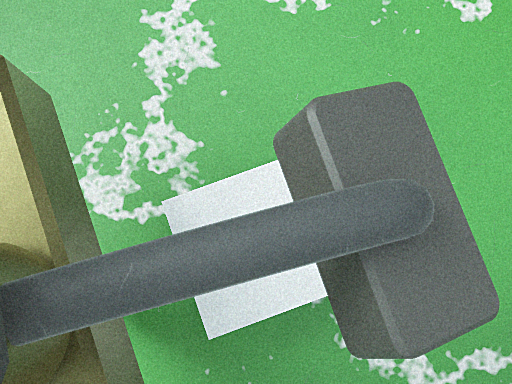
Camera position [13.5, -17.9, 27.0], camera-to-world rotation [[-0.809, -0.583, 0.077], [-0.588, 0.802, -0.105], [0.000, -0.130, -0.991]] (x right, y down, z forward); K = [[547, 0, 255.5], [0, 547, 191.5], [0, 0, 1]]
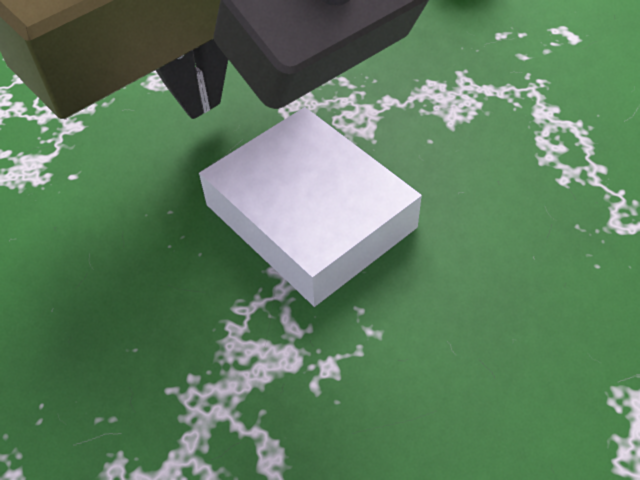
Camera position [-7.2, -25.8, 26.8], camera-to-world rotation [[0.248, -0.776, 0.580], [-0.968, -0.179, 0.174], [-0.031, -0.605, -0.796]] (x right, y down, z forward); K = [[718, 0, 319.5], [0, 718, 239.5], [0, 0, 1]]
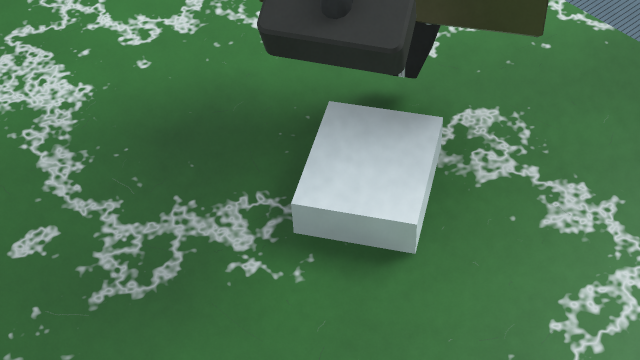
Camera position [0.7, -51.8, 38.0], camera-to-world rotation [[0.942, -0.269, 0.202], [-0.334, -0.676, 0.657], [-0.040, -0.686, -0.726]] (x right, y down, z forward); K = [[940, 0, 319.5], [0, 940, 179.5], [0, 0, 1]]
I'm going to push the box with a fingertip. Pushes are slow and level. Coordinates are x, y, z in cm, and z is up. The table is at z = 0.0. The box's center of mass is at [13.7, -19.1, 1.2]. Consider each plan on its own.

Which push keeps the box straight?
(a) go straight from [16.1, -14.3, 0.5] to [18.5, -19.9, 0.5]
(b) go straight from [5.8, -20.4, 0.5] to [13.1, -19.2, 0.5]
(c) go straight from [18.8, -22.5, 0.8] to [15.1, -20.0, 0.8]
(c)

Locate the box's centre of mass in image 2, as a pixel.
[309, 200]

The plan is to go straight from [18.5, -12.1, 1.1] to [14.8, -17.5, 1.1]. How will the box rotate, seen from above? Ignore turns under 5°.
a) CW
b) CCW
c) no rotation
c

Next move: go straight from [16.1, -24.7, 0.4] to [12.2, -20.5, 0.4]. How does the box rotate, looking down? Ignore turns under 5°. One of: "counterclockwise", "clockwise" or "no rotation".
clockwise

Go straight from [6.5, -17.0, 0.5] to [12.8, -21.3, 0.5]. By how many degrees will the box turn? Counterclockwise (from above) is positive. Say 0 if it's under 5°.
42

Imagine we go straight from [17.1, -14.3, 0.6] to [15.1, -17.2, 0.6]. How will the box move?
It slides along with almost no turn.

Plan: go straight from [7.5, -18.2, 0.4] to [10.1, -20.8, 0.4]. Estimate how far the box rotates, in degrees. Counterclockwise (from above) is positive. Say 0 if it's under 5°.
24

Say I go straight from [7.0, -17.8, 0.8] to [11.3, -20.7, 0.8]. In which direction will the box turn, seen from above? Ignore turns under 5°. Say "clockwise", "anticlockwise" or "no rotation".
anticlockwise

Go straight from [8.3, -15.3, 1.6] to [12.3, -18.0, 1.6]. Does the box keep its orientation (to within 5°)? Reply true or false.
true

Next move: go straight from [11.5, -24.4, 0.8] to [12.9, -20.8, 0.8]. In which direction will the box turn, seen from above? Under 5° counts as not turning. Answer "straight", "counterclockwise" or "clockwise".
straight

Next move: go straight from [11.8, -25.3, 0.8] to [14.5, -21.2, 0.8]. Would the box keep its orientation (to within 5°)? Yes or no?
No
